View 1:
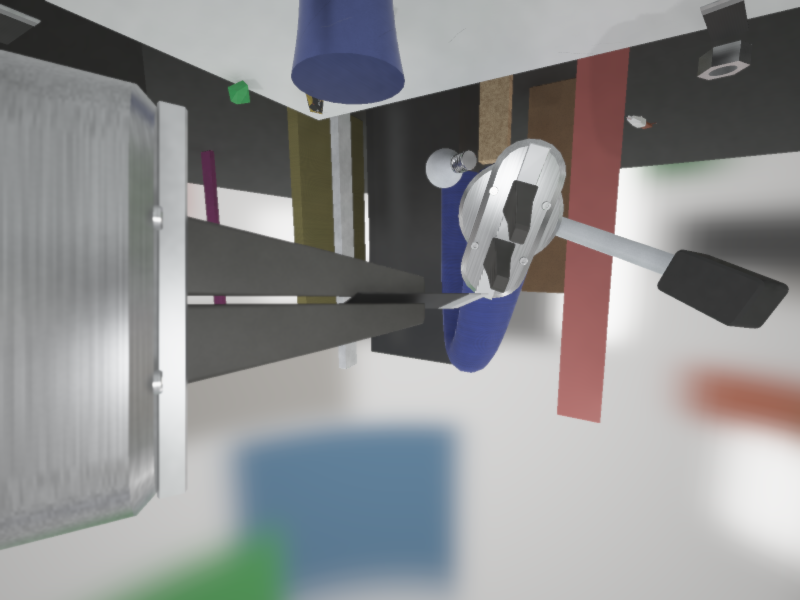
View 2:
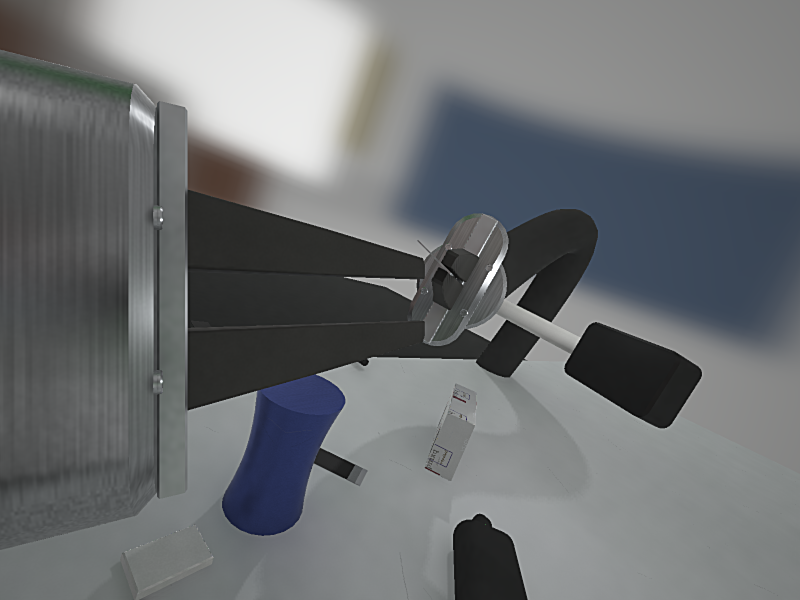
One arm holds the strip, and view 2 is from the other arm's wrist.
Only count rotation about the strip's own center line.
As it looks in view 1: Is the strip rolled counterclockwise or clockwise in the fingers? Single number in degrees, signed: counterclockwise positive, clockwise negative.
17

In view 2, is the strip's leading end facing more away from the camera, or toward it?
toward
